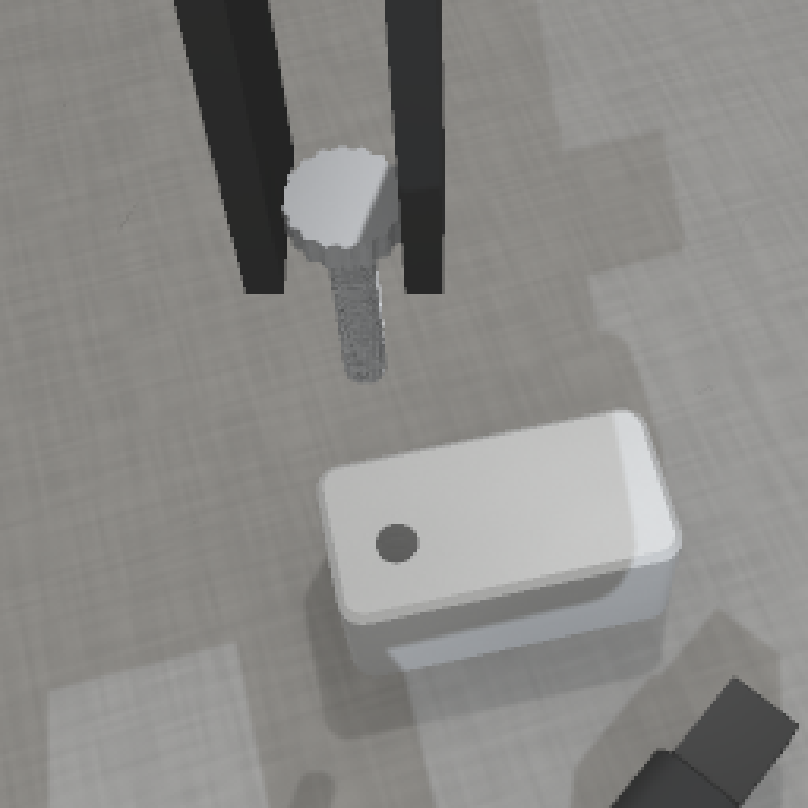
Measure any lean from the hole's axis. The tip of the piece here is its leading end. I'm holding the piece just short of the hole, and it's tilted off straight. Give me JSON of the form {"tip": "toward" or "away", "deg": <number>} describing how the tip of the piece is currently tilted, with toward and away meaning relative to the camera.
{"tip": "away", "deg": 1.8}
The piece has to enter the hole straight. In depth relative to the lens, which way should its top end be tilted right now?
Away from the lens
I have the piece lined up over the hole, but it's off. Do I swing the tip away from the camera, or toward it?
Toward the camera.
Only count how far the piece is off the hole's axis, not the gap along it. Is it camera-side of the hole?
No.
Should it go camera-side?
Yes.
